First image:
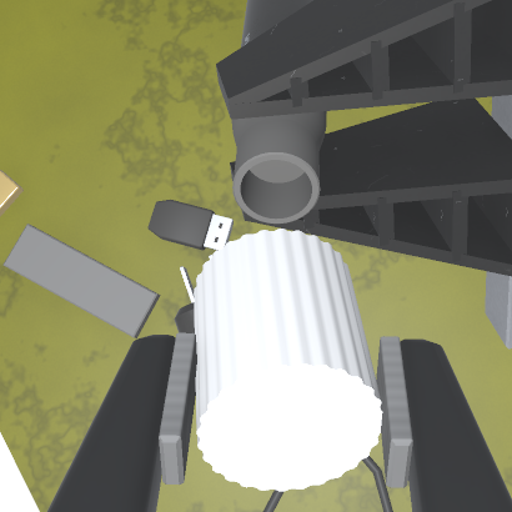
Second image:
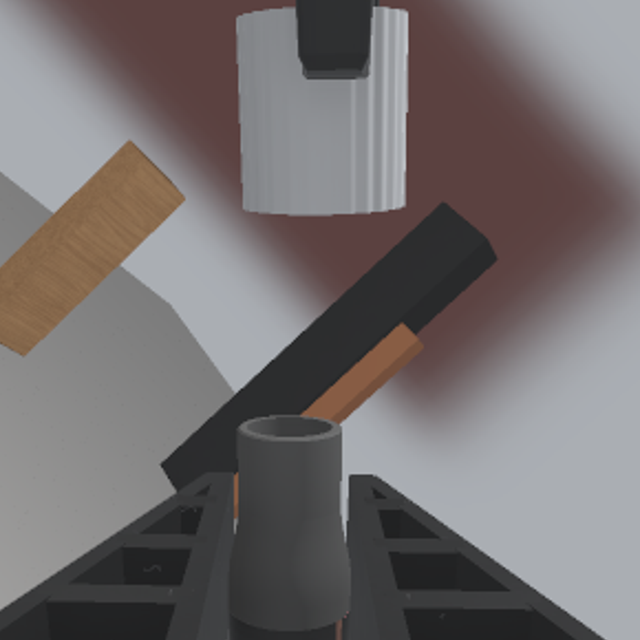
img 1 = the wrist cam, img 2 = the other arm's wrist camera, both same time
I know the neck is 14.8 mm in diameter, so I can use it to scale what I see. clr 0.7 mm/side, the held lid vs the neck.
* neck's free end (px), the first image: (276, 189)
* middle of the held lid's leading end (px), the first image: (273, 291)
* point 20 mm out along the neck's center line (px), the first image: (272, 267)
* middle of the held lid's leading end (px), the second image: (323, 206)
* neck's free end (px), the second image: (289, 426)
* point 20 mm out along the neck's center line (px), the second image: (290, 284)
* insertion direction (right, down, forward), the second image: [0.00, 0.98, 0.18]
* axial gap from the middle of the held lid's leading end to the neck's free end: 3.05 cm
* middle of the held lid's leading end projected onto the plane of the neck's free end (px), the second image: (321, 428)
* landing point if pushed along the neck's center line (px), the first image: (278, 167)

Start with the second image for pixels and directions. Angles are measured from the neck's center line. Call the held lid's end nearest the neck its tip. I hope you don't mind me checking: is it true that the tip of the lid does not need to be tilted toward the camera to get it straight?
No

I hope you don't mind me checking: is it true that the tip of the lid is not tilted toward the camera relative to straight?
Yes

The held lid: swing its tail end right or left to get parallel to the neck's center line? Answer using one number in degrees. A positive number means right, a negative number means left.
1

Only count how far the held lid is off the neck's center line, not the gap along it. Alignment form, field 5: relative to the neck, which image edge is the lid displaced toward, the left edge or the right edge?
Right edge

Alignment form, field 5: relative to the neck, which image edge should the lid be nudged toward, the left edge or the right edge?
Left edge

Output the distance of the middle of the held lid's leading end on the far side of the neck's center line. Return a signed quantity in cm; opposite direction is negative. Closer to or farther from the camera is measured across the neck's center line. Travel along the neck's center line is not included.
-0.07

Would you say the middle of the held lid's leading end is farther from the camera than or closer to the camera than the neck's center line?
closer

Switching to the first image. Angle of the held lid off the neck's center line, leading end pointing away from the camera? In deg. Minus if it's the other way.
0
